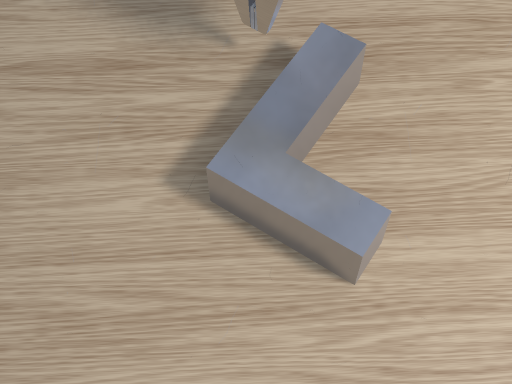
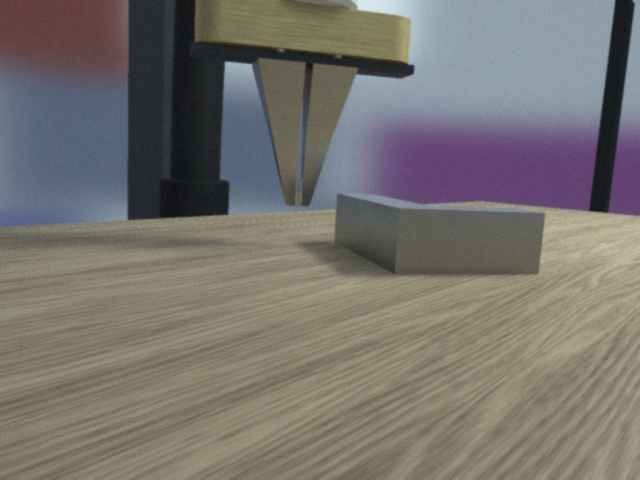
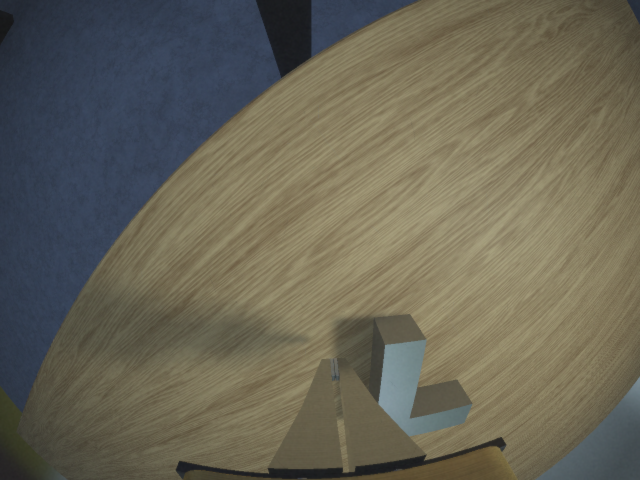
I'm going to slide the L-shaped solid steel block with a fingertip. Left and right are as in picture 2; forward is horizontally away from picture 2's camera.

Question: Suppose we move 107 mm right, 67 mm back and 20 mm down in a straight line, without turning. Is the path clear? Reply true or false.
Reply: false
